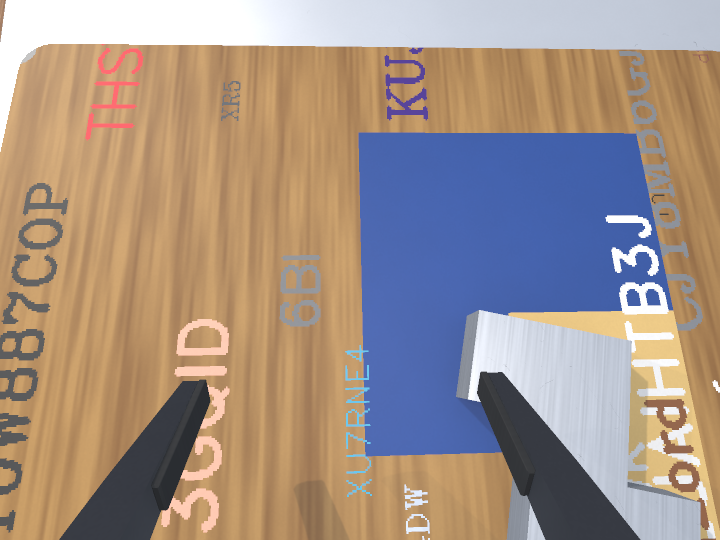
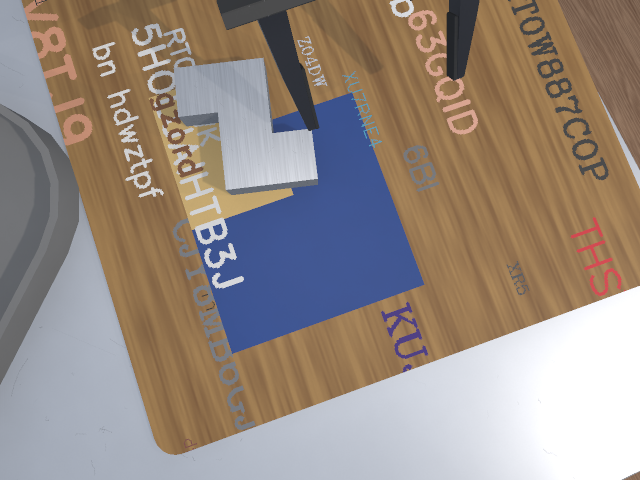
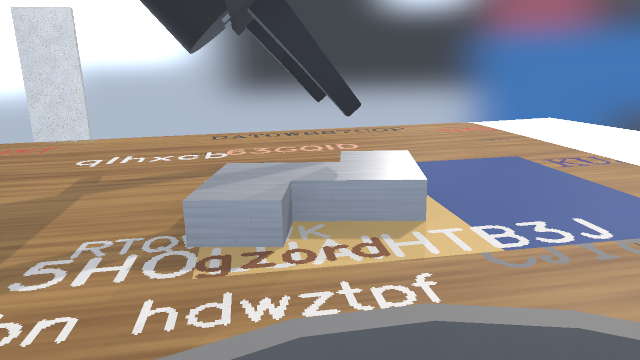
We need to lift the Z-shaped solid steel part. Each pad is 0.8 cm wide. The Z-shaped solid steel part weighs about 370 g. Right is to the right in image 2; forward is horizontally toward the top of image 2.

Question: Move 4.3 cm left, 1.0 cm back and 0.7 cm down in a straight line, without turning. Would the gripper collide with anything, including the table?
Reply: No
